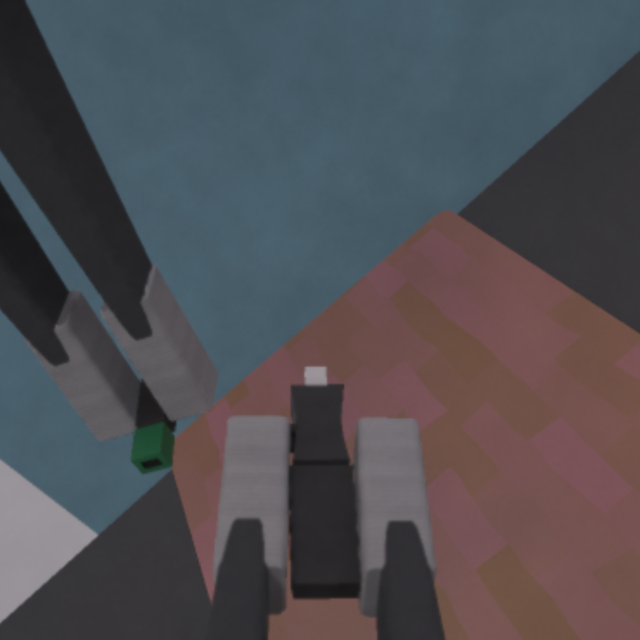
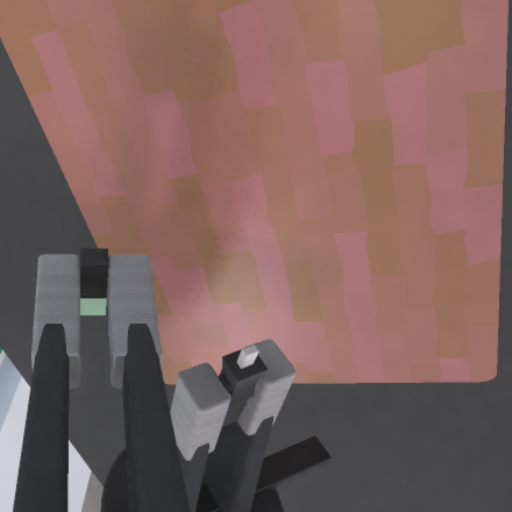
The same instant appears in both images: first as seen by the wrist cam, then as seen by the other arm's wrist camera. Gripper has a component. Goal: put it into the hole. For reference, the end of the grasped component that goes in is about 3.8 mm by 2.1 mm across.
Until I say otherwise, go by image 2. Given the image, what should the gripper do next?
Twist the component 22° anticlockwise, as seen from its tail end. Shift the component 43.1 mm to the left and 1.2 mm further from the camera. Then push it straight in.
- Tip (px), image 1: (315, 370)
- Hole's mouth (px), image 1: (151, 463)
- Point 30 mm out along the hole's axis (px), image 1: (136, 595)
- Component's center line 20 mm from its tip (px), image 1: (319, 457)
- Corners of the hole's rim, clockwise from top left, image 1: (139, 462), (157, 457), (163, 464), (145, 469)
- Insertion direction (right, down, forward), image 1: [-0.02, -0.73, 0.69]
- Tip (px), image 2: (250, 350)
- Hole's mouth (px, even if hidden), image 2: (92, 306)
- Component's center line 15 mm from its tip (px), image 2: (238, 376)
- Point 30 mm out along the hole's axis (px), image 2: (91, 359)
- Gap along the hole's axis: 0.1 mm
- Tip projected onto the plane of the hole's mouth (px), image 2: (250, 349)
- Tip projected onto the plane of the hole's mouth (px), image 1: (315, 369)
